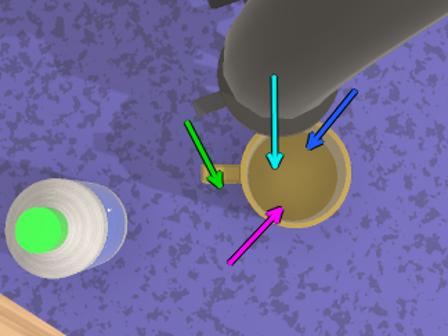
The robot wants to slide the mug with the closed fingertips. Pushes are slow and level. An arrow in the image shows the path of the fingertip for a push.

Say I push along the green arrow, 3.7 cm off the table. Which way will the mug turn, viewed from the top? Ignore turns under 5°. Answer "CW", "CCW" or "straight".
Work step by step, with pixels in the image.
The push goes from [187, 122] to [219, 185].
In the image, it goes mostly down.
The center of mass is at [285, 174].
The push's line passes left of the center of mass.
Pushing down, left of the center of mass, turns it counterclockwise.
Answer: CCW
